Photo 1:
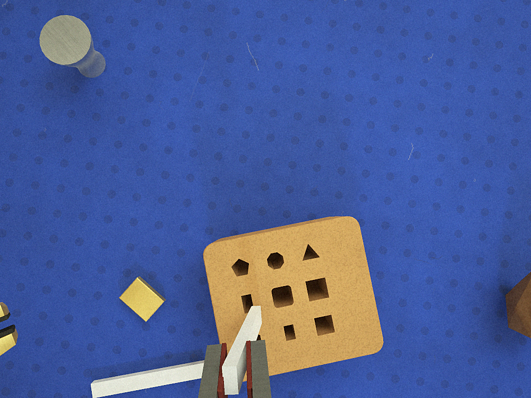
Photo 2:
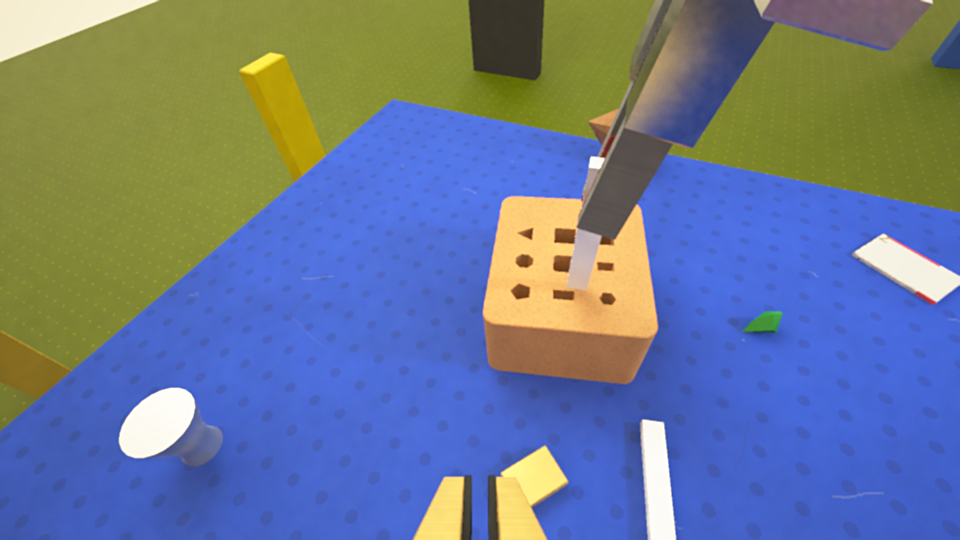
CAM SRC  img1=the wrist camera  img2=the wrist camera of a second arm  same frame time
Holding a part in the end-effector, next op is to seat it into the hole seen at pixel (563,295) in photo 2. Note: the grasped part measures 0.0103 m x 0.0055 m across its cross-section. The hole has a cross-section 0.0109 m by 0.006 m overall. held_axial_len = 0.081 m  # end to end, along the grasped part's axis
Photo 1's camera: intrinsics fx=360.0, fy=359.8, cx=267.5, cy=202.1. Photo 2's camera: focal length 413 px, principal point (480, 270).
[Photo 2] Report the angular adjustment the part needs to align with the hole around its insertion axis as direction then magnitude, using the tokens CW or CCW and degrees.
CCW 7

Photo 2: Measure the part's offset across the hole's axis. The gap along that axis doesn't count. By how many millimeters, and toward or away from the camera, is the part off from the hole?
5 mm away from the camera.

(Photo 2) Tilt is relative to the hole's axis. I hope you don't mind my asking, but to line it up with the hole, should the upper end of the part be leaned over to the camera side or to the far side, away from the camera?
Far side

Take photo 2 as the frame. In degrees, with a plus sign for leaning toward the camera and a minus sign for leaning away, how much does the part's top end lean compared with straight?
+7°

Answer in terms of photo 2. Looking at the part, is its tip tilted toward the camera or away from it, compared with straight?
away

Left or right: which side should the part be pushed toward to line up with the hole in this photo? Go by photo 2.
left

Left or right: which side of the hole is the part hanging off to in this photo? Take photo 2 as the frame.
right
